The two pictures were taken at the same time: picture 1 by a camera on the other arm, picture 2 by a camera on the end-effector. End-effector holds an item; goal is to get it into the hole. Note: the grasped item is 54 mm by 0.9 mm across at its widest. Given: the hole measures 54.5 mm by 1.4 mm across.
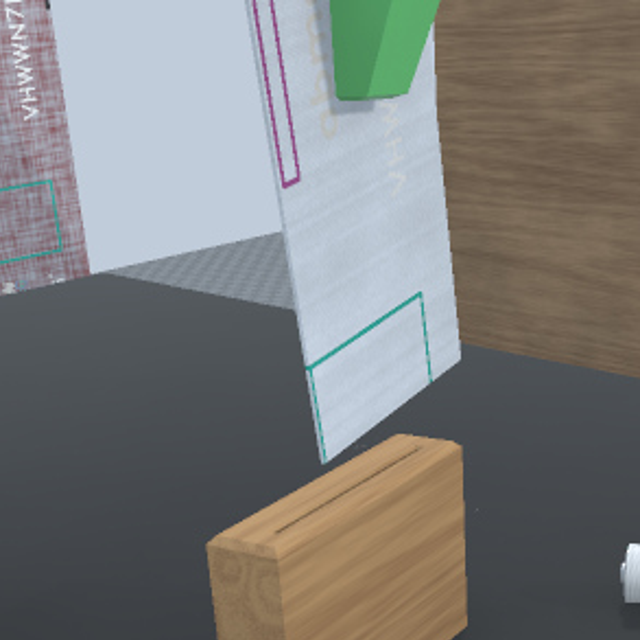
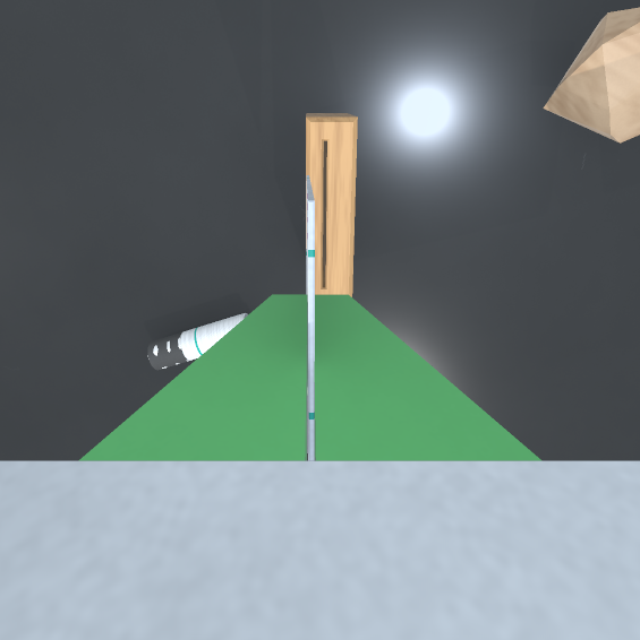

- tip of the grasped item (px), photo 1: (395, 408)
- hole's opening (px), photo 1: (351, 486)
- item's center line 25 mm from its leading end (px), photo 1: (380, 291)
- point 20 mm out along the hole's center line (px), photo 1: (345, 393)
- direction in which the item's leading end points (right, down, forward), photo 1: [0.15, 0.84, 0.52]
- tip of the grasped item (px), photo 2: (307, 256)
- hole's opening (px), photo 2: (324, 218)
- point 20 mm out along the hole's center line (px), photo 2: (326, 234)
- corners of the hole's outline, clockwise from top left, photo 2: (323, 143), (327, 143), (325, 285), (322, 285)
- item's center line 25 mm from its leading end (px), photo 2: (308, 276)
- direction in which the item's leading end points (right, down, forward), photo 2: [-0.01, -0.17, 0.99]
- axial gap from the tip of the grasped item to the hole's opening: 14.7 mm
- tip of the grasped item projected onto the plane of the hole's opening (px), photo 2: (307, 243)
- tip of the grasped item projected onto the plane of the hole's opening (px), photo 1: (399, 475)
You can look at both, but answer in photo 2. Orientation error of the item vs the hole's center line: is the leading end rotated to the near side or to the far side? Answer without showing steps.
far side
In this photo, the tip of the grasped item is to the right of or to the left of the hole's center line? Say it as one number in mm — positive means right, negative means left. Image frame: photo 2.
-6.5
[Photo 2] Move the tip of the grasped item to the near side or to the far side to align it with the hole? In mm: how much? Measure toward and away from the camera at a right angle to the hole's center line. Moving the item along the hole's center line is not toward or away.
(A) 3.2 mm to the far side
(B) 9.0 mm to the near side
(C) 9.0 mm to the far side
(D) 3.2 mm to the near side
B
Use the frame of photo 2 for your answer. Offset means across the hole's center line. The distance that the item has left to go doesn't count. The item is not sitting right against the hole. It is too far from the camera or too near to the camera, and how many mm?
Too far from the camera, by 9.0 mm.
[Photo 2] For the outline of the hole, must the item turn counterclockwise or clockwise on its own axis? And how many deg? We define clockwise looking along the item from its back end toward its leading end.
0°
